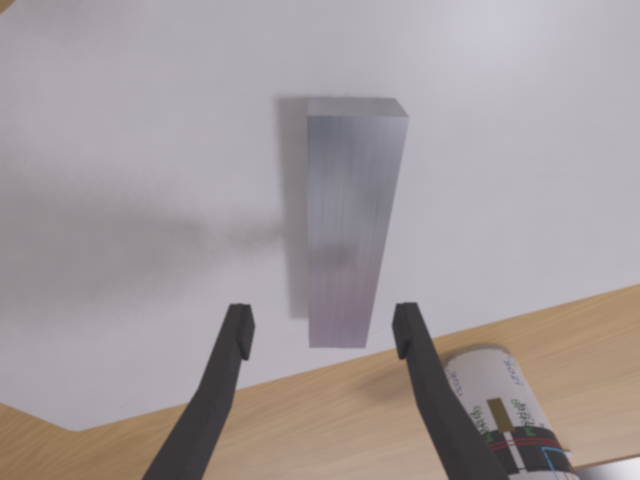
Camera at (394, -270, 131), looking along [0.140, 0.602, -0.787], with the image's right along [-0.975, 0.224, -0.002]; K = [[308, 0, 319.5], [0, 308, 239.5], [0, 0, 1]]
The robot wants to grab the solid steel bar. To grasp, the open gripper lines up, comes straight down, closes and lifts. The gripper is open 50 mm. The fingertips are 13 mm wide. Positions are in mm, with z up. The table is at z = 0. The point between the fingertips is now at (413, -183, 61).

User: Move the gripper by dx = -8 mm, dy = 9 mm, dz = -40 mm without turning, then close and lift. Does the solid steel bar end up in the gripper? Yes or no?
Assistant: Yes
